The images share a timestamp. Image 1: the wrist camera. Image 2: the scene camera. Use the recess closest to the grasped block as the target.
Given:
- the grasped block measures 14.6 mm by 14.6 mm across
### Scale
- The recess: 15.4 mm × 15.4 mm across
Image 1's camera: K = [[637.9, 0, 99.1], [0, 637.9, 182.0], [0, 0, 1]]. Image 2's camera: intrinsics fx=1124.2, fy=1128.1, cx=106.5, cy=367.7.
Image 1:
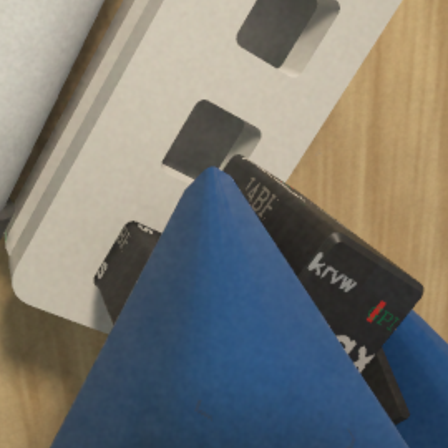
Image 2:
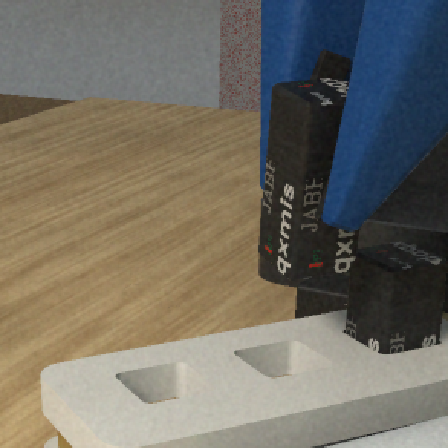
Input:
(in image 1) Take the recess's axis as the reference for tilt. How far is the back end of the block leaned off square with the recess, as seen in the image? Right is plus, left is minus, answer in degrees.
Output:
-5°
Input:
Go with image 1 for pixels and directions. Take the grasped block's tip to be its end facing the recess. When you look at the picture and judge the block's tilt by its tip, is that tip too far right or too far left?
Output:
The tip is too far right.
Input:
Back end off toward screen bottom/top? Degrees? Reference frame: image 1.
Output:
Toward screen top, 3°
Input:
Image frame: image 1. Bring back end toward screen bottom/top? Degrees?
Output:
Toward screen bottom, 3°
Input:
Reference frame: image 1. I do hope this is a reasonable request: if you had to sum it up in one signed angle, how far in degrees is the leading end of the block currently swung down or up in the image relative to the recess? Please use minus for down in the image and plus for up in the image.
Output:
-3°
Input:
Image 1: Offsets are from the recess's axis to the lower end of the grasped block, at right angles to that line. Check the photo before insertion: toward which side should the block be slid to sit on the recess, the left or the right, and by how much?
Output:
The right, 2 mm
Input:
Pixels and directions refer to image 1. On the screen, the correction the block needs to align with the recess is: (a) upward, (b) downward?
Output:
(a) upward
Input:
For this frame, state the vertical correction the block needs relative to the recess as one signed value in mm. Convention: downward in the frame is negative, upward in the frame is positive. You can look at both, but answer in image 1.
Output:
+4 mm
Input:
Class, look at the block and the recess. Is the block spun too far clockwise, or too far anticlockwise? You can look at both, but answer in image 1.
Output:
clockwise
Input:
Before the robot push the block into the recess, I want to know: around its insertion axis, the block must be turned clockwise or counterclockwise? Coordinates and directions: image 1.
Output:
Counterclockwise
